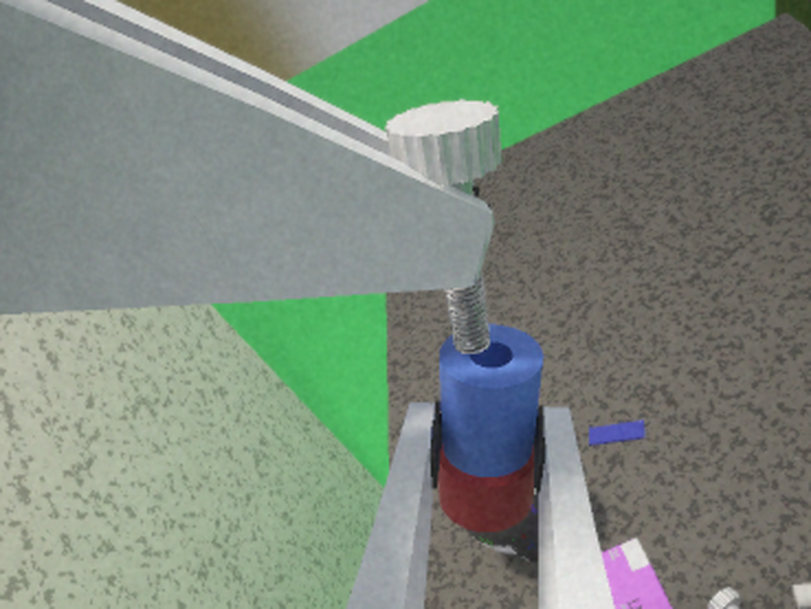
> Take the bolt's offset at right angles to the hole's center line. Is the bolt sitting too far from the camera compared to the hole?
Yes
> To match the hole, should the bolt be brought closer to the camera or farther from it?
Closer
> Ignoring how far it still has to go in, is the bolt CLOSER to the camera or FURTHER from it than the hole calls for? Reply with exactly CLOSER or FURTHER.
FURTHER
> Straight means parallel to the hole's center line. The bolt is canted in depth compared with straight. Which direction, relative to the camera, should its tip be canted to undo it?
Away from the camera
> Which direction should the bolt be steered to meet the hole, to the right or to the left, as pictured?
It should be steered to the right.
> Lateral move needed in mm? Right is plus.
4.1 mm
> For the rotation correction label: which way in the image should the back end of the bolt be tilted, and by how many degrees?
Right, 7°
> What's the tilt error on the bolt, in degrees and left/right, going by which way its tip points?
7° right
